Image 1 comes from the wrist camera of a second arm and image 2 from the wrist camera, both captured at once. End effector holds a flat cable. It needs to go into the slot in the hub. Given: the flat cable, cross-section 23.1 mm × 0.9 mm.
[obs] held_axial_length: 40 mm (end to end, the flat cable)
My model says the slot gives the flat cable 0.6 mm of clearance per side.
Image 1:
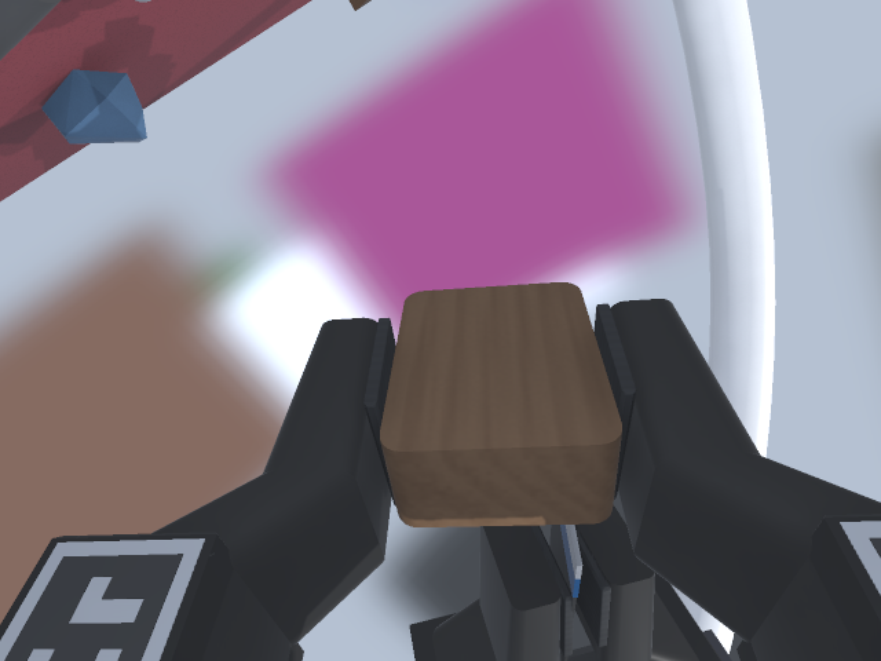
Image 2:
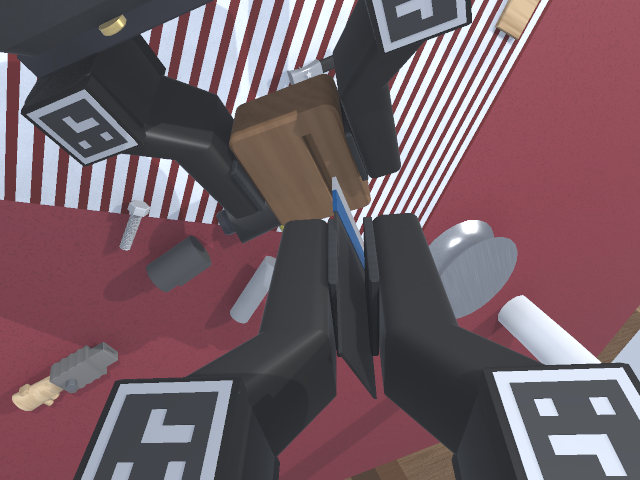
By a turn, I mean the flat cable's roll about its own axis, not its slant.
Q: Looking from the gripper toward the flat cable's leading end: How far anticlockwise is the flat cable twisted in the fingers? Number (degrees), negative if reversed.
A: 13.8
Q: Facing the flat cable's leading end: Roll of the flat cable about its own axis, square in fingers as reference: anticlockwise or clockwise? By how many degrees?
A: Clockwise, 13.8 deg
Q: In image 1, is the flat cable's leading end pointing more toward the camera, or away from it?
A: Toward
